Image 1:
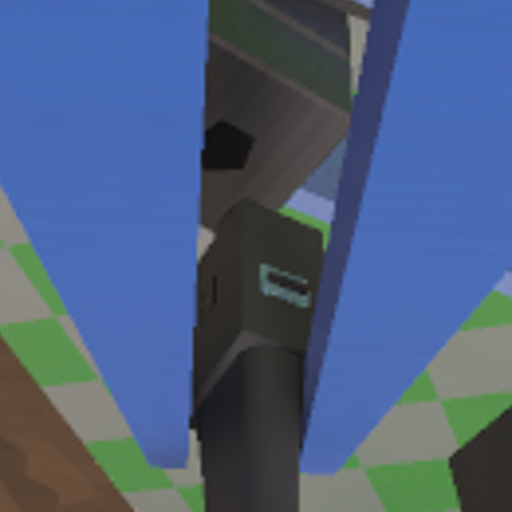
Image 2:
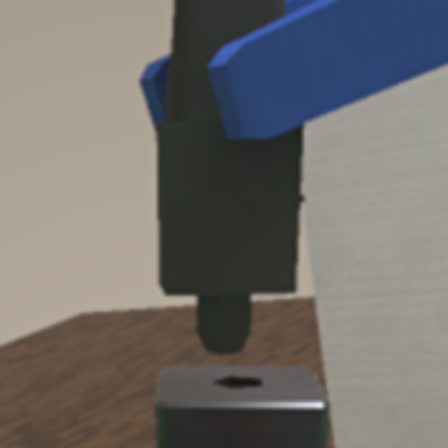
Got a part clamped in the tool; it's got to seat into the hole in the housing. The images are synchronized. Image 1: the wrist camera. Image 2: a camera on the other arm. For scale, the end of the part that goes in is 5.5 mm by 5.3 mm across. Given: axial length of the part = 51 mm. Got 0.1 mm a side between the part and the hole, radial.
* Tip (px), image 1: (246, 213)
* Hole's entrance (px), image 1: (222, 147)
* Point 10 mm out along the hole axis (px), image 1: (223, 231)
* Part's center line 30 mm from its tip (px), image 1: (250, 481)
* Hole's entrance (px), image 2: (239, 382)
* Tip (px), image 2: (224, 351)
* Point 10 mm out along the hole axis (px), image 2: (241, 285)
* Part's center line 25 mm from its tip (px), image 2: (228, 69)
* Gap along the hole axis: 4.1 mm
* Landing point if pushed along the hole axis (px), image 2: (223, 391)
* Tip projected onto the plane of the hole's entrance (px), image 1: (246, 180)

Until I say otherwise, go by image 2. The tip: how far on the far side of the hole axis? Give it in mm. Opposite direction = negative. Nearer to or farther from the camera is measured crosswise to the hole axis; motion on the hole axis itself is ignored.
-3.9

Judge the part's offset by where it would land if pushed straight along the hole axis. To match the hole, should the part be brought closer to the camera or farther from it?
Farther

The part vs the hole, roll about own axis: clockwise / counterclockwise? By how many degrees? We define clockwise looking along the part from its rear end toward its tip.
Counterclockwise, 7°

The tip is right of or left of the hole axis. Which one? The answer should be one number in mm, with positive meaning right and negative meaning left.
-1.6

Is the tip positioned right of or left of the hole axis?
Left

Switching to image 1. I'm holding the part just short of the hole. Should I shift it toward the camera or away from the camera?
I should shift it toward the camera.

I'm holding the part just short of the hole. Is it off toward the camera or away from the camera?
It's off away from the camera.
